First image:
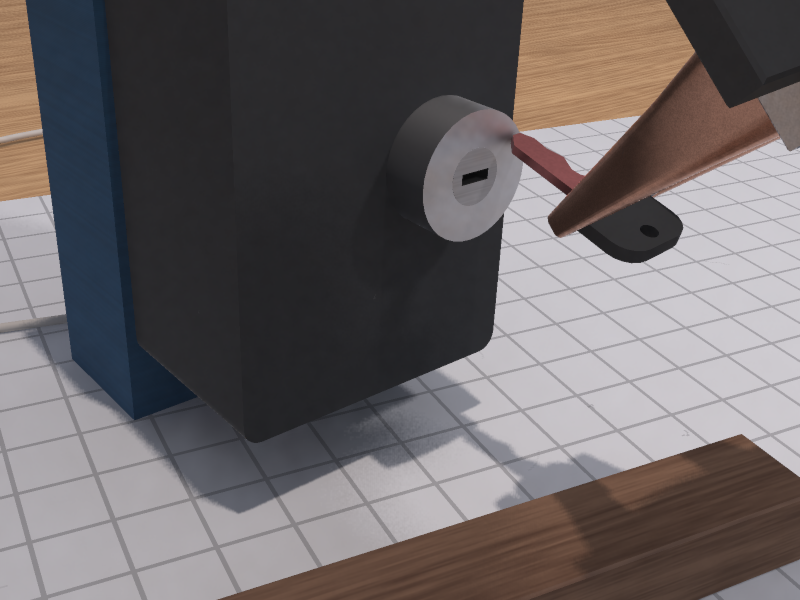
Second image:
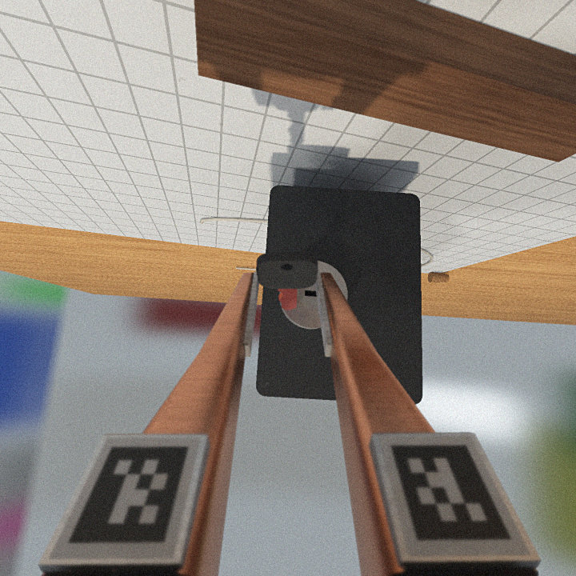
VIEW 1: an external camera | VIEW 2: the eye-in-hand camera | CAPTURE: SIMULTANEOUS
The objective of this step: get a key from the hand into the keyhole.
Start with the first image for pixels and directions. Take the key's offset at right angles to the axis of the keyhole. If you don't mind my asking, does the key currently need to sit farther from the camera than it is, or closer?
closer

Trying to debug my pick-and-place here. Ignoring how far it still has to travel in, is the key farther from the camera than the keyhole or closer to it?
Farther

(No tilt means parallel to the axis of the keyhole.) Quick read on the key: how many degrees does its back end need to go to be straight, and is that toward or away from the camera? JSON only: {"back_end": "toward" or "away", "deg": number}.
{"back_end": "toward", "deg": 9}

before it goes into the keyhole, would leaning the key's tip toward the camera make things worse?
yes

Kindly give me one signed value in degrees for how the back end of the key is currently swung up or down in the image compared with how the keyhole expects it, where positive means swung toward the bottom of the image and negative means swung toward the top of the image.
+13°

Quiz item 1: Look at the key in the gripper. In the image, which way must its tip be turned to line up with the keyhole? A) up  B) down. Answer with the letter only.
B
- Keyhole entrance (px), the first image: (474, 176)
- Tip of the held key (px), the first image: (515, 138)
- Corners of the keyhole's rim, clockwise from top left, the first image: (462, 174), (488, 167), (487, 178), (461, 186)
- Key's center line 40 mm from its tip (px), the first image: (650, 239)
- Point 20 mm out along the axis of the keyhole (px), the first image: (541, 205)
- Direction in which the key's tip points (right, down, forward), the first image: [-0.63, -0.60, 0.49]
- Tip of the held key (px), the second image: (287, 307)
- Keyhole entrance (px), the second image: (313, 293)
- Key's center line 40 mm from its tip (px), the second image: (287, 261)
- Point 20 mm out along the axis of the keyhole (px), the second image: (318, 285)
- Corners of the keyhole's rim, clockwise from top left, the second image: (305, 290), (322, 291), (322, 297), (304, 296)
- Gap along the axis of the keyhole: 0.6 mm
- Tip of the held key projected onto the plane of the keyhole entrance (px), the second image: (287, 307)
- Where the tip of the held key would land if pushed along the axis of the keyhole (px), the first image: (513, 137)

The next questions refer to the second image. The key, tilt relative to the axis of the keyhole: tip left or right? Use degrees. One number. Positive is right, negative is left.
1
